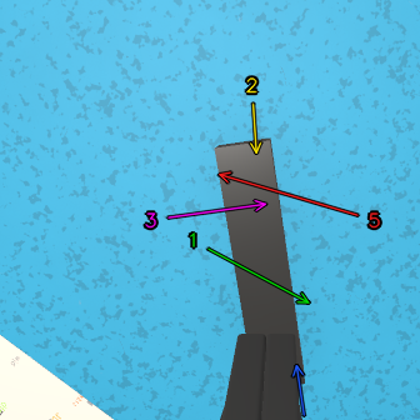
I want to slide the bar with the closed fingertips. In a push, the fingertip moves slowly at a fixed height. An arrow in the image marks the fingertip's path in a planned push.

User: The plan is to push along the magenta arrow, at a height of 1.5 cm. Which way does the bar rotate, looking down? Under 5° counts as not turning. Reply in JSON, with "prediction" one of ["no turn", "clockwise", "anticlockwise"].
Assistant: {"prediction": "clockwise"}
